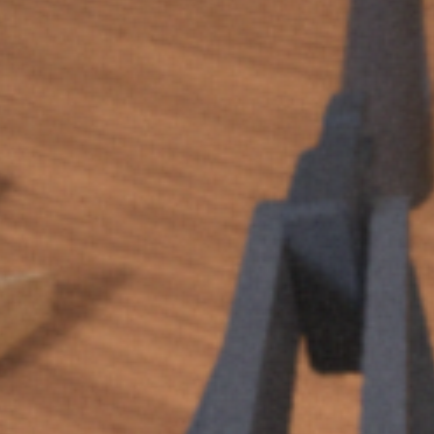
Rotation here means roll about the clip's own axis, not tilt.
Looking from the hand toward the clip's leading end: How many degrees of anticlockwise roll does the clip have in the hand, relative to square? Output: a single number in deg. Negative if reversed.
4
